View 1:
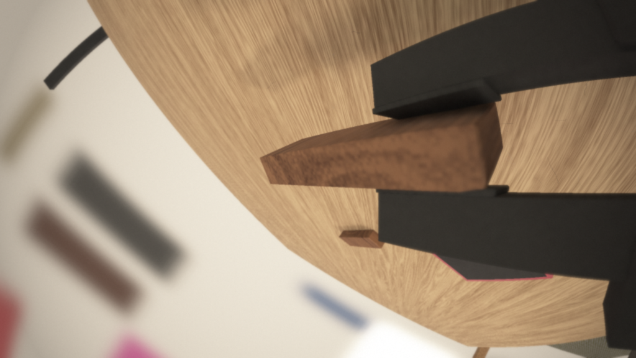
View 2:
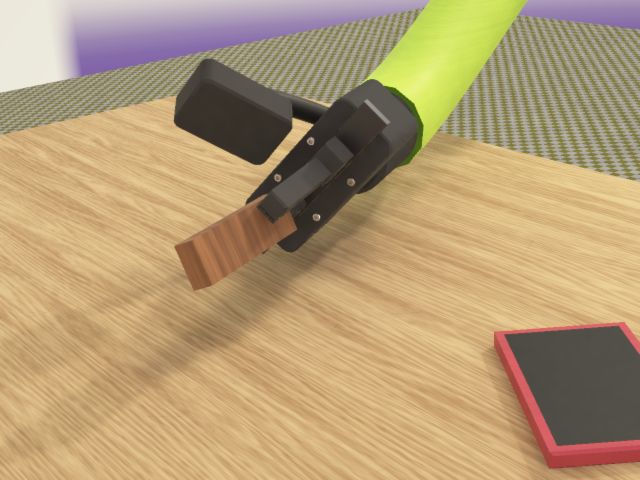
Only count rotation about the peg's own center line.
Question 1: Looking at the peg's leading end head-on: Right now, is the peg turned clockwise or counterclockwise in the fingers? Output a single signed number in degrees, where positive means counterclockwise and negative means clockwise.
-23
